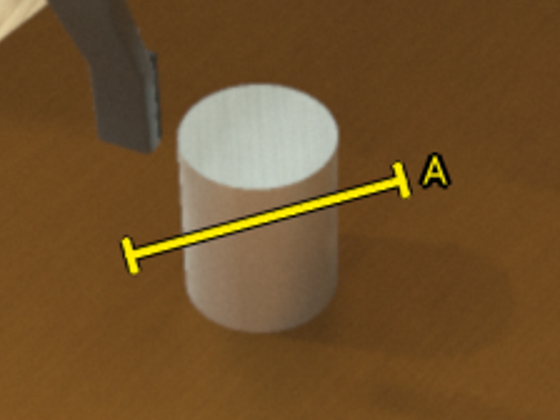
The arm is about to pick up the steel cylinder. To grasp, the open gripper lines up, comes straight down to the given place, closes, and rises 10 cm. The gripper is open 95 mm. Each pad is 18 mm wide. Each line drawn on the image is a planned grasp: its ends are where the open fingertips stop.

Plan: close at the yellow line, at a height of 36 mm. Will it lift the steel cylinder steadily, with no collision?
Yes.
